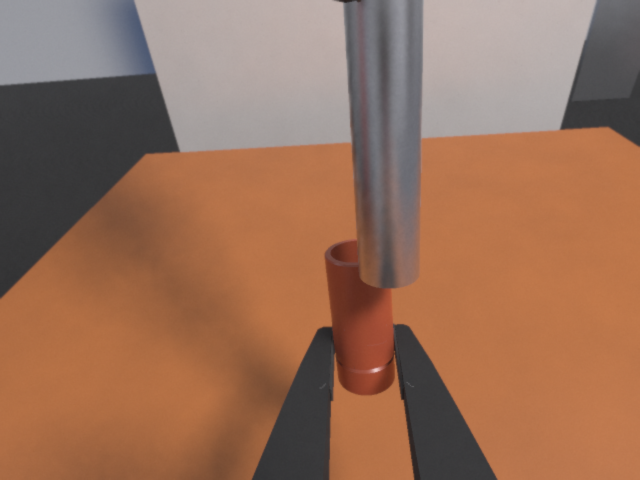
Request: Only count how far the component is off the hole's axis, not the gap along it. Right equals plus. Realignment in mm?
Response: -8.7 mm
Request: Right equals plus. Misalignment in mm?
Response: 8.7 mm
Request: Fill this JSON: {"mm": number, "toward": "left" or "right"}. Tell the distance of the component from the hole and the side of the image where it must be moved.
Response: {"mm": 8.7, "toward": "left"}
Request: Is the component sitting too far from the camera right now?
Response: No
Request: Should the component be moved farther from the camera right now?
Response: Yes
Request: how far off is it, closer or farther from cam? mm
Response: closer, 16.1 mm
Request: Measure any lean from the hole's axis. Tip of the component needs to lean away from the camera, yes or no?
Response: No
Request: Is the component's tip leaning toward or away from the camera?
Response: It's leaning away from the camera.
